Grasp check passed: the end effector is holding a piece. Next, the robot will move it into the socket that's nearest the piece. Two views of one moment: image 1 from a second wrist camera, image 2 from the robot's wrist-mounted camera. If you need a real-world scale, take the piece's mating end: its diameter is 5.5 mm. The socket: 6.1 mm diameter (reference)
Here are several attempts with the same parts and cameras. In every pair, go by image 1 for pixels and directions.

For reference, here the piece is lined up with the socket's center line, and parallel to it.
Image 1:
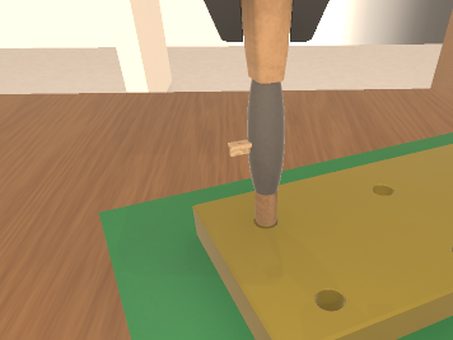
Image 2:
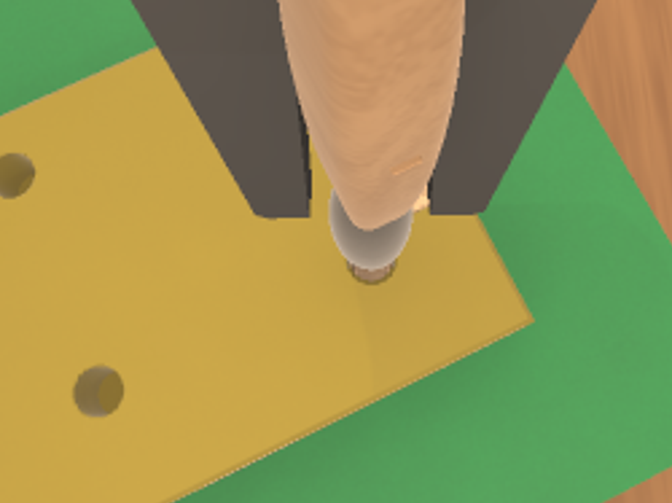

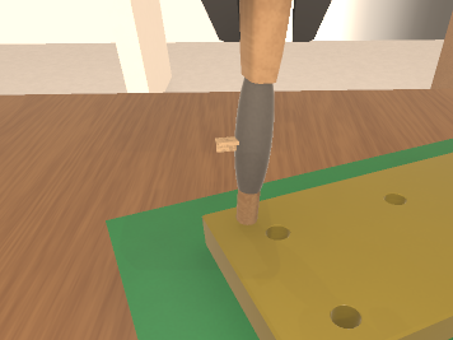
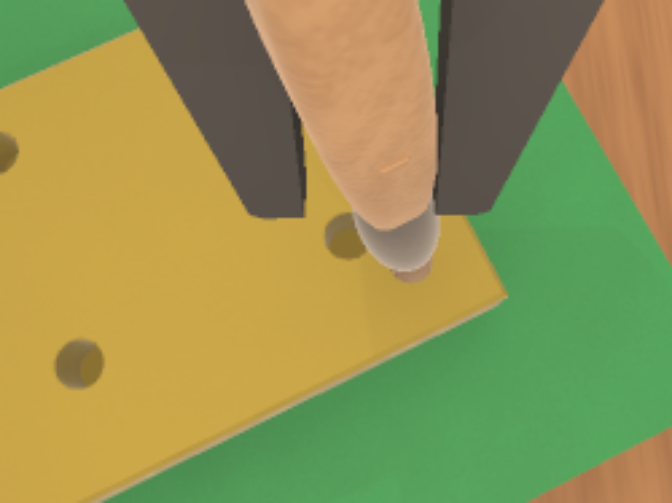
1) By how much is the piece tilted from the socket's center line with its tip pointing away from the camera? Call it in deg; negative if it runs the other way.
+0.2
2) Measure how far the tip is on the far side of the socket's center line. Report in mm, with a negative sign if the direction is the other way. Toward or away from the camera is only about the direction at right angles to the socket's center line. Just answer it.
+4.0
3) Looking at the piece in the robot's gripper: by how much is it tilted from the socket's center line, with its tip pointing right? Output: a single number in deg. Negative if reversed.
-6.2
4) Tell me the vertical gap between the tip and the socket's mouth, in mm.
1.3

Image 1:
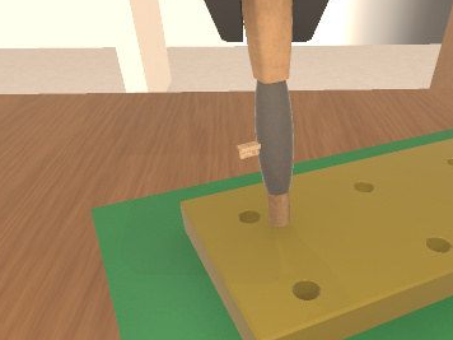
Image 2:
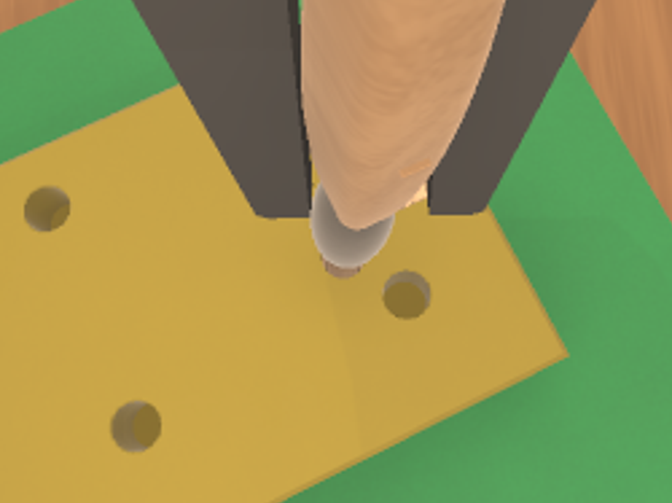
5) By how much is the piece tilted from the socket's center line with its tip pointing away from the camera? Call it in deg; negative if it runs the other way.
-0.5
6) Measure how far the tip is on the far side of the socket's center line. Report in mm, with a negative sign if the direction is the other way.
-4.6
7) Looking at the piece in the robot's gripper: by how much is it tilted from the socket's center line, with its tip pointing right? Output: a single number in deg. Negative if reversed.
+4.4
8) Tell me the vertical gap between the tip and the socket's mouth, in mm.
1.7

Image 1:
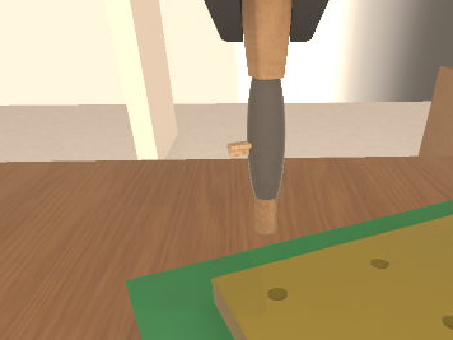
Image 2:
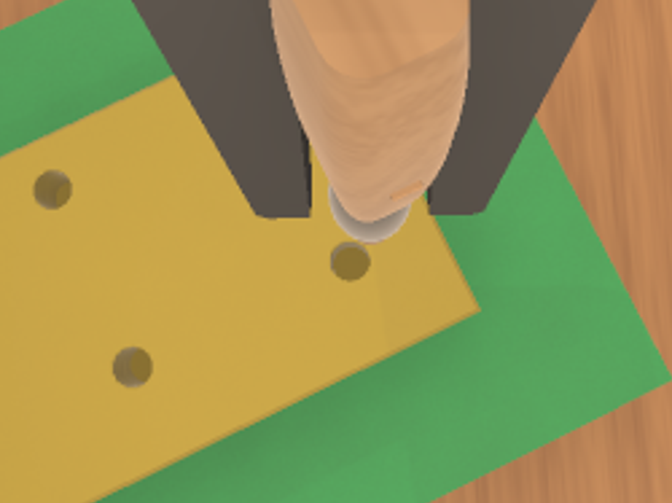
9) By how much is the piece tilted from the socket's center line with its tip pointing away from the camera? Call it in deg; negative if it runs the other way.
0.0
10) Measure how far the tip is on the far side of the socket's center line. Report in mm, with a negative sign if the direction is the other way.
-3.1
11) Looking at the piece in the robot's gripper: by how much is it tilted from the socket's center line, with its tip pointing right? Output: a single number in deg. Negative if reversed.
0.0
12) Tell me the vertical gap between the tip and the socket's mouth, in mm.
23.1
